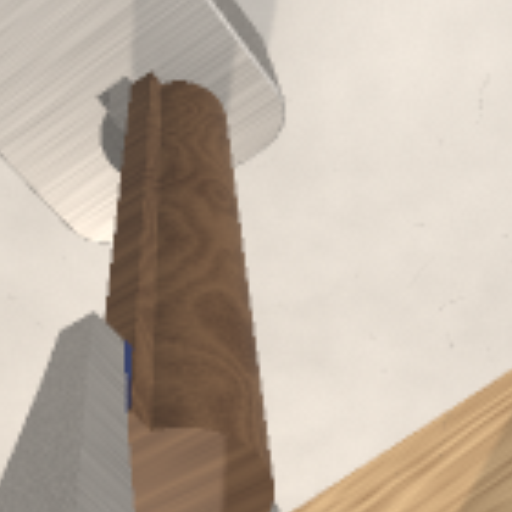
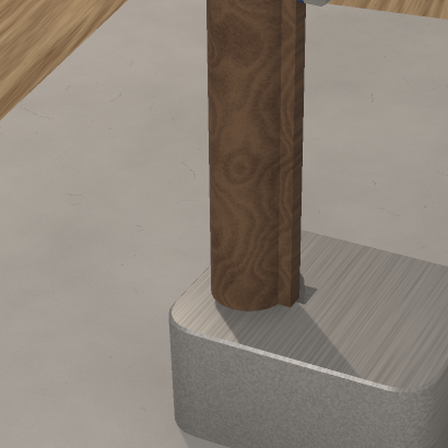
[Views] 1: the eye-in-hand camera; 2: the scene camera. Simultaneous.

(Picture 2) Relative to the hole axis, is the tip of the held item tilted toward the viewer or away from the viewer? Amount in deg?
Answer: 1 degree toward
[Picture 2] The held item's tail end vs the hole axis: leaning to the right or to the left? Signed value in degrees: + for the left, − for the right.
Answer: -1
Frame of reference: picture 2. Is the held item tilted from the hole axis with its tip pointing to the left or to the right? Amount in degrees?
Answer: 1 degree left
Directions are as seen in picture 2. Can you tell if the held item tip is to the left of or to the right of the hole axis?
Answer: Left
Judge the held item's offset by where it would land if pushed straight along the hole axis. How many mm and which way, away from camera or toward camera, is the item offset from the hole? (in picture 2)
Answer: 6.5 mm toward the camera.
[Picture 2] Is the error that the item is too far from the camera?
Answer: No
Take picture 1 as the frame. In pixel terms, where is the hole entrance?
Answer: (153, 136)
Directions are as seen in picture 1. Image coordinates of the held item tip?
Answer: (179, 125)
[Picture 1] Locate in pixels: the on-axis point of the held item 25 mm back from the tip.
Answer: (179, 175)
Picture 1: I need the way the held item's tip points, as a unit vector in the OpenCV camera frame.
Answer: [0.03, -0.46, 0.89]
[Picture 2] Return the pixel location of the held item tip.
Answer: (249, 289)
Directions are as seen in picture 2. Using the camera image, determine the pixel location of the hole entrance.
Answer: (261, 283)
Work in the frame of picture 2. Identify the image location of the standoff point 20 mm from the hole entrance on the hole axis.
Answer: (260, 228)
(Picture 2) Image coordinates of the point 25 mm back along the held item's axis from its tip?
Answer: (249, 218)
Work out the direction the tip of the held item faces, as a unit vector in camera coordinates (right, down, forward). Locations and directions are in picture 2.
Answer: [-0.04, 0.85, 0.52]
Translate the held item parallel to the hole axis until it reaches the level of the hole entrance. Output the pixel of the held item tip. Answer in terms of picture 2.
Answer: (249, 295)
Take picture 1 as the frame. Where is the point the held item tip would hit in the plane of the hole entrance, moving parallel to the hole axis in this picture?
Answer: (178, 121)
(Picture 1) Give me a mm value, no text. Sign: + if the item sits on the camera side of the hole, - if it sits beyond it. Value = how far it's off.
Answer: 4.0
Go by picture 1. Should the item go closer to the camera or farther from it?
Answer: Farther
